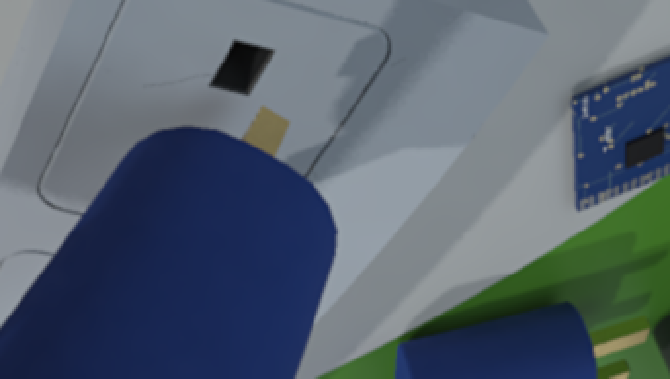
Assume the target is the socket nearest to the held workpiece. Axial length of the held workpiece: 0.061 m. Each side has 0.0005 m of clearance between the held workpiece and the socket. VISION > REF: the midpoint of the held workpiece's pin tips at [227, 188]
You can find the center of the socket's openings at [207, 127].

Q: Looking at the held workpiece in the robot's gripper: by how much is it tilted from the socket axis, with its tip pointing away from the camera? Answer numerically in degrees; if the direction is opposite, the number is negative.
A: 16
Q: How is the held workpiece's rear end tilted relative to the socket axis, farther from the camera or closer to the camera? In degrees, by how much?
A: 16 deg closer
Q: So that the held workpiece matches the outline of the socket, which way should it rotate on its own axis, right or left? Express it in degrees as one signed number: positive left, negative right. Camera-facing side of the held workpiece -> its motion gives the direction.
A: 0
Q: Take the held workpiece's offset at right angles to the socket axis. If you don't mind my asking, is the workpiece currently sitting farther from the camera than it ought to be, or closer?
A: farther
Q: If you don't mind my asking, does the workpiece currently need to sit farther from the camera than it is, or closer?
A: closer
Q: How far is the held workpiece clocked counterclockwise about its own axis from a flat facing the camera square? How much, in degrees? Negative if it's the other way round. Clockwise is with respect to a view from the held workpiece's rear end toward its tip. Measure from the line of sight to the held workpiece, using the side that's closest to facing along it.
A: -5
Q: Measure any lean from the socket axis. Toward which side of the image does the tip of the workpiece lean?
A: Right
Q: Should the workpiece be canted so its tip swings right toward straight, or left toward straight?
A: Left
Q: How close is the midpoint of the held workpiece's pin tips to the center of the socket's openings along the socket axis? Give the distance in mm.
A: 7.7 mm
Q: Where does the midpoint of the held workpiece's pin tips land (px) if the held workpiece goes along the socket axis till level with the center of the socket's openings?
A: [221, 146]
